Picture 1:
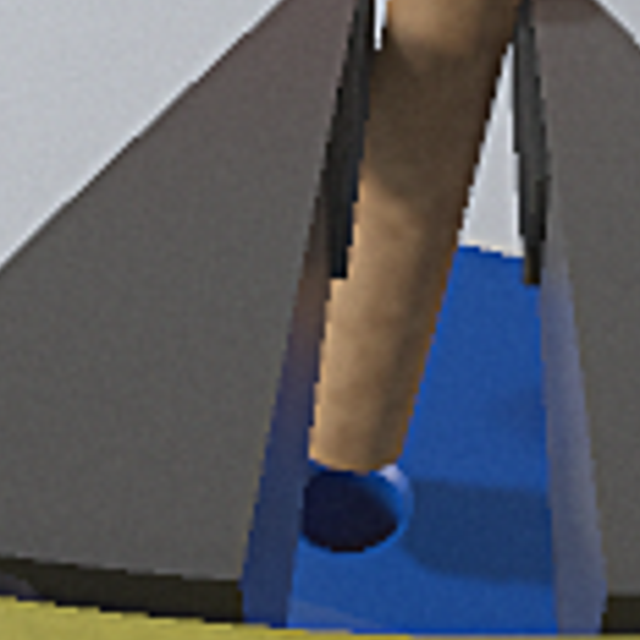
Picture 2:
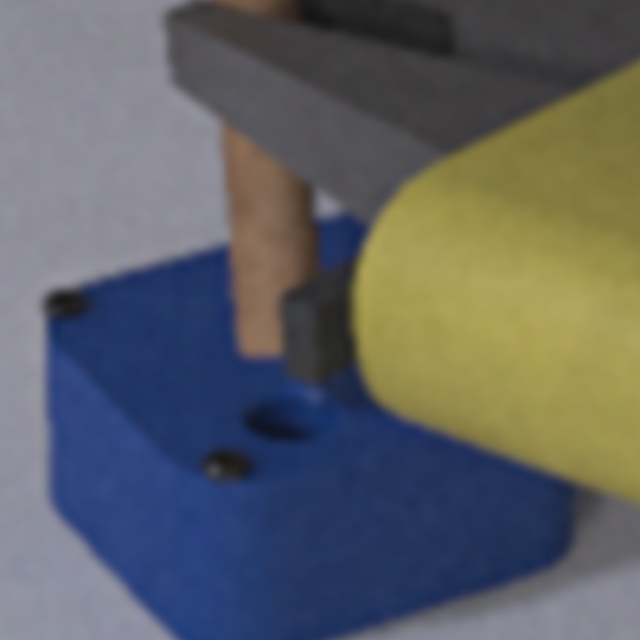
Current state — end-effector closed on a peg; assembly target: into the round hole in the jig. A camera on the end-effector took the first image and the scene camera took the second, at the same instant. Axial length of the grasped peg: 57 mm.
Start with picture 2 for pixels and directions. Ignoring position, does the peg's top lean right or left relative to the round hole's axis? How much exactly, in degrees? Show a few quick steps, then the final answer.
Lower end at [283, 347]
20 mm back along its center line: [271, 200]
If it were straight, that would be at [283, 218]
The difference has a component of 11.9 px left
At about 7.52 px/mm, that's 11.9 / 7.52 = 1.6 mm
Its top leans asin(1.6 / 20) = 5° that way, so its lower end points right
Final answer: Left, 5 degrees
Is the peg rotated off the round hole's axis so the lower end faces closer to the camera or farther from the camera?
Closer
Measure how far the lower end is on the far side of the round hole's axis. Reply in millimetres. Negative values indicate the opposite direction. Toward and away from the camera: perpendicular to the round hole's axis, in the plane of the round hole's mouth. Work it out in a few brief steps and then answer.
Picture 2: lower end at [283, 347], round hole at [292, 413]
Picture 1: lower end at [347, 438], round hole at [348, 502]
Let g be the gap along the axis, d the offset away from picture 2's camera, and s the offset to the right in picture 2
s ≈ -1.1 mm
In picture 2 it looks 8.9 mm out along the axis: 0.85 g + 0.53 d = 8.9
In picture 1 it looks 0.2 mm across the axis (right is positive): 0.78 d + 0.62 s = 0.2
Solving: g = 9.8 mm, d = 1.1 mm
Final answer: +1.1
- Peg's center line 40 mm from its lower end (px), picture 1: [432, 92]
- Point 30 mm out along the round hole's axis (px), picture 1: [339, 320]
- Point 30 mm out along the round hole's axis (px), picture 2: [291, 220]
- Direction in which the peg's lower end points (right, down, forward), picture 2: [0.07, 0.99, 0.11]
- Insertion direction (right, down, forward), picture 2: [-0.04, 0.89, 0.45]
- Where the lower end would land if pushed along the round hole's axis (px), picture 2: [284, 409]
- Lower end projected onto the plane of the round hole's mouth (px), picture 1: [349, 491]
